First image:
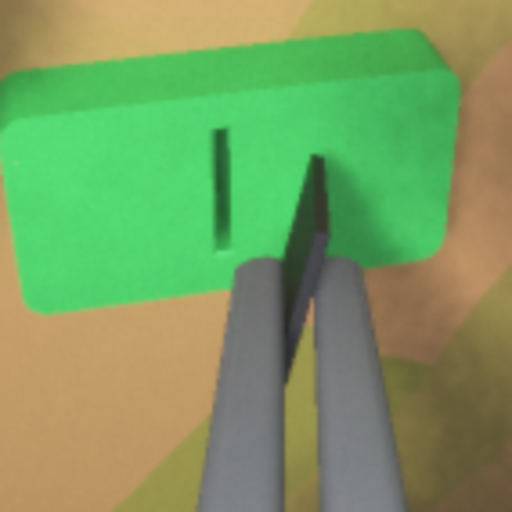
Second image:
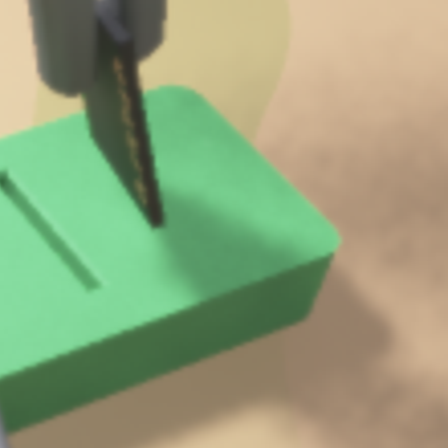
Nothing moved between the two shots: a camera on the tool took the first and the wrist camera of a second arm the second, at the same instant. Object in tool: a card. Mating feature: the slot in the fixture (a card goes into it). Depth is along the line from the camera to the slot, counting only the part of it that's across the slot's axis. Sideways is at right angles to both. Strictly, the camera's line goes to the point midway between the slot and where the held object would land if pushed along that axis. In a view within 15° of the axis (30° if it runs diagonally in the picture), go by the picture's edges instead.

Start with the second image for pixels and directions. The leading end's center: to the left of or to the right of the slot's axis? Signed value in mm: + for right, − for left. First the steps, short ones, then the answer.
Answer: Leading end at x=126, y=180, slot at x=47, y=228
Gap along the axis ≈ 7.6 mm
Pushed straight in, it lands at x=115, y=217
Its miss has a component of 62.2 px right
Scale that way ≈ 7.06 px/mm
Offset = 62.2 / 7.06 = 8.8 mm
Answer: 8.8

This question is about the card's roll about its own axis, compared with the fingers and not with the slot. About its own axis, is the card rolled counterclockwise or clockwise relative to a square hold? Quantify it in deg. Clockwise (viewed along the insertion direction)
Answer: clockwise, 15°

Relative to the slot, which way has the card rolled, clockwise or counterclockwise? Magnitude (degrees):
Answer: clockwise, 15°

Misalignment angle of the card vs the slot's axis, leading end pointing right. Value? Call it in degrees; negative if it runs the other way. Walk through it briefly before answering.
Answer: Leading end at x=126, y=180
20 mm back along its center line: x=105, y=68
If it were straight, that would be at x=158, y=75
The difference has a component of 52.8 px left
At about 7.49 px/mm, that's 52.8 / 7.49 = 7.0 mm
Its tail end leans asin(7.0 / 20) = 20° that way, so its leading end points right
Answer: 20

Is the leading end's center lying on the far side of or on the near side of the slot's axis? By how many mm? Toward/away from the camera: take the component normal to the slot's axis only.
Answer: far side, 6.2 mm
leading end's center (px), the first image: x=298, y=222
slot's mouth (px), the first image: x=223, y=194
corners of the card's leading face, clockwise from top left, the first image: x=311, y=152, x=324, y=155, x=286, y=289, x=274, y=286
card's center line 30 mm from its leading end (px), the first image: x=300, y=305
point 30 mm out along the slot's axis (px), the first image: x=266, y=313
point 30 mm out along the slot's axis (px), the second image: x=89, y=72
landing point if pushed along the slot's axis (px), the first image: x=287, y=196
